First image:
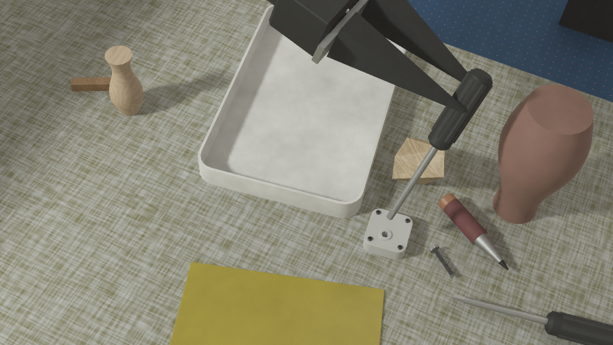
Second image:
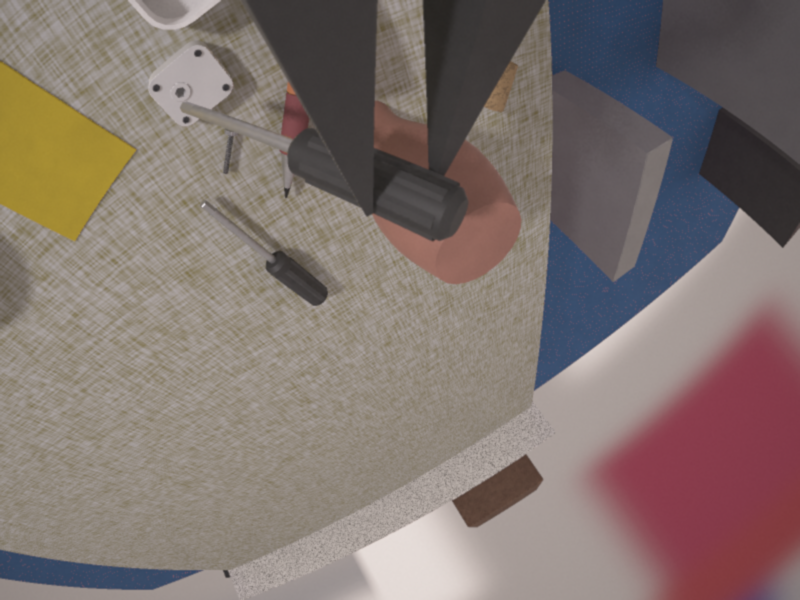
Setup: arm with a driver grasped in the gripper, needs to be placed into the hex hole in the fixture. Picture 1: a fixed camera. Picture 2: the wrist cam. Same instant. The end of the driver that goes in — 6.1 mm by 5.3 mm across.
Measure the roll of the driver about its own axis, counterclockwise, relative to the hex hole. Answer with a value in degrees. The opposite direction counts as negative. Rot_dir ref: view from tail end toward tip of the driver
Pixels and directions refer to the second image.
-15
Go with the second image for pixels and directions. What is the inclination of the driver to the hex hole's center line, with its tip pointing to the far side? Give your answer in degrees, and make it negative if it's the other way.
-1
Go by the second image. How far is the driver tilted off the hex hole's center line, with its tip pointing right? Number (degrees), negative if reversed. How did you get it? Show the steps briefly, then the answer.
Tip at (184, 106)
50 mm back along its center line: (248, 129)
If it were straight, that would be at (191, 148)
The difference has a component of 60.3 px right
At about 2.32 px/mm, that's 60.3 / 2.32 = 26.0 mm
Its tail end leans asin(26.0 / 50) = 31° that way, so its tip points left
Answer: -31
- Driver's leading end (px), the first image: (389, 218)
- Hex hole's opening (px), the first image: (385, 234)
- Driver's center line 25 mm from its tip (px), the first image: (403, 196)
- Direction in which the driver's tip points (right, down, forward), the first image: [-0.43, 0.76, 0.48]
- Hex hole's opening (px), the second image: (180, 92)
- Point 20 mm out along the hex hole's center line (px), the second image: (182, 104)
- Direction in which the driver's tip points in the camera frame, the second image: [-0.85, -0.45, 0.27]
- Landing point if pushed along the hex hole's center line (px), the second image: (181, 91)
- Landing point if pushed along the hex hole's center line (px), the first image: (385, 233)
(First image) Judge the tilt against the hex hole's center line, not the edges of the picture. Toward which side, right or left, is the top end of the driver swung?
right
